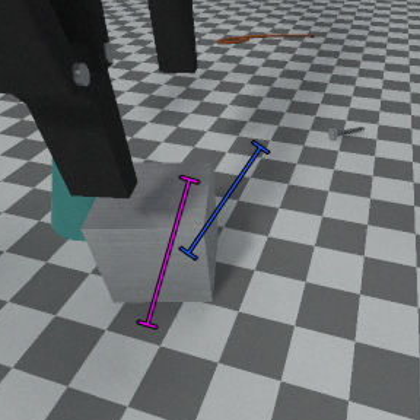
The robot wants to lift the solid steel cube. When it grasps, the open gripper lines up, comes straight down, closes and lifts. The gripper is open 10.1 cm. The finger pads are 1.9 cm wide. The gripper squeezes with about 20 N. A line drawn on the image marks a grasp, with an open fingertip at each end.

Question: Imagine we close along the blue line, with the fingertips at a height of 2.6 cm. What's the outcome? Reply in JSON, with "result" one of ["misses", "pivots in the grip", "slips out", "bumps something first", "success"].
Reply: {"result": "bumps something first"}
